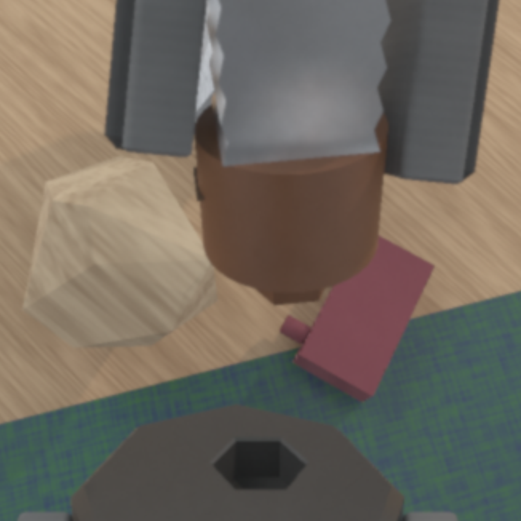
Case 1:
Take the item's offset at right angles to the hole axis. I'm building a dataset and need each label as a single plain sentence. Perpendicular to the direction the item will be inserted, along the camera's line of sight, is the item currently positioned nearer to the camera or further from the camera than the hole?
It is positioned nearer to the camera.

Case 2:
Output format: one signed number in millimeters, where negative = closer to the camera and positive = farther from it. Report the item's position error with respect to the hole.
-0.7

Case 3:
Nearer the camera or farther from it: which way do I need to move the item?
Farther from it.

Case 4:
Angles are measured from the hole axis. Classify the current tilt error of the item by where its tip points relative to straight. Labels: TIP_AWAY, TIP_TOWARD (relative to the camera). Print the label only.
TIP_AWAY

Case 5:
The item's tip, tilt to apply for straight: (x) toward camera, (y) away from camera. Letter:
x

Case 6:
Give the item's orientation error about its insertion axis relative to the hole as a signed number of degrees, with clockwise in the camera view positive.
-6°

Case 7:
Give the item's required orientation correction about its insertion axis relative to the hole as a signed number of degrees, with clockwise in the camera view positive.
6°

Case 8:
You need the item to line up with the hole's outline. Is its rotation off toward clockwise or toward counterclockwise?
It's off toward counterclockwise.

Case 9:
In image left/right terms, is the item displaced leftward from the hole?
No

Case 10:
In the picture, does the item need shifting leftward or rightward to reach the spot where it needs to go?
It needs shifting leftward.
